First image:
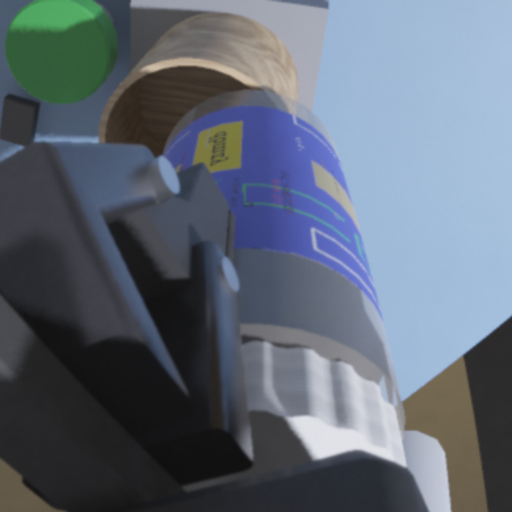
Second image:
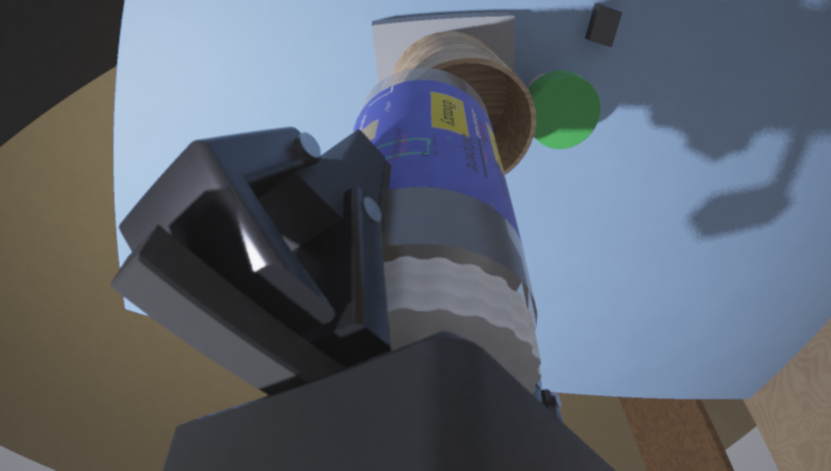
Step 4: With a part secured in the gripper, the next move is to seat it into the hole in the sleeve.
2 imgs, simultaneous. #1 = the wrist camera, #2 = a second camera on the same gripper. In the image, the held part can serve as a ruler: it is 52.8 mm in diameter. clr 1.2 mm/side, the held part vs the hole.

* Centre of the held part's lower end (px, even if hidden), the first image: (250, 170)
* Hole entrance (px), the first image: (192, 150)
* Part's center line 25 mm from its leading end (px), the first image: (249, 213)
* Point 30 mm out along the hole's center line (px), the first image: (170, 202)
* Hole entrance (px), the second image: (467, 127)
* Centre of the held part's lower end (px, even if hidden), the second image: (423, 128)
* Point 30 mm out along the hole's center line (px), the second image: (482, 160)
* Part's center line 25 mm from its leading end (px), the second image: (422, 160)
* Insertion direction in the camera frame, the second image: [-0.07, -0.60, 0.80]
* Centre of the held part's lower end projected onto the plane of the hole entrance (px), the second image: (422, 125)
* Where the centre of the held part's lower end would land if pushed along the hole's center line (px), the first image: (251, 166)
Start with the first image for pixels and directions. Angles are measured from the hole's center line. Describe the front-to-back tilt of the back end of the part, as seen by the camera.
Leaning toward the camera
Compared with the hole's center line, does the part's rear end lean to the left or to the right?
Right
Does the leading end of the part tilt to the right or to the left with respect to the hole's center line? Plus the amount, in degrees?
5° left
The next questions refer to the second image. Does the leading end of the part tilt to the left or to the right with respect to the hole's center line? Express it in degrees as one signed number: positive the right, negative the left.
6
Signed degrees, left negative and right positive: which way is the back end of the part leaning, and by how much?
-6°
